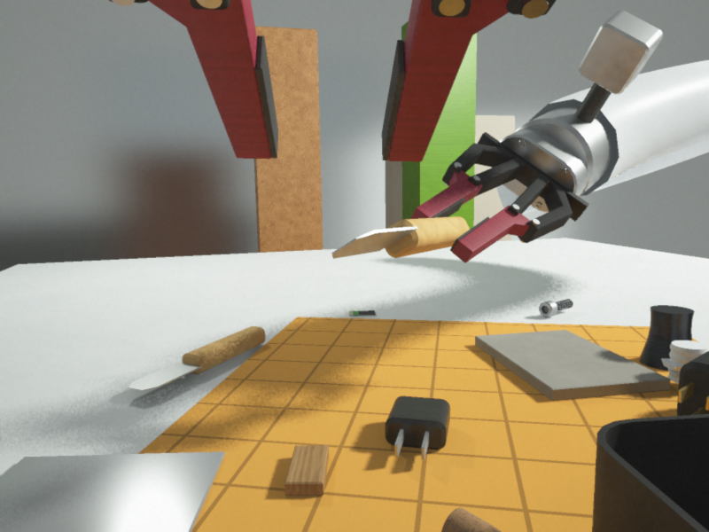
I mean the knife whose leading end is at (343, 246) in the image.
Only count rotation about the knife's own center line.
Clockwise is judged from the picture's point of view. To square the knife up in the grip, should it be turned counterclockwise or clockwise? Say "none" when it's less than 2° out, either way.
Counterclockwise

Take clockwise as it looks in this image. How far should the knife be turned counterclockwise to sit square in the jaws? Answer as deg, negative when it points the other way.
+24

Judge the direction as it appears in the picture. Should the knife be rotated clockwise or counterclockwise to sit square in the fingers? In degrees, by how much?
Counterclockwise, 24°

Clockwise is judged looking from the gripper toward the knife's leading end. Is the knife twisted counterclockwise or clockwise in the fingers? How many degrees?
Counterclockwise, 24°
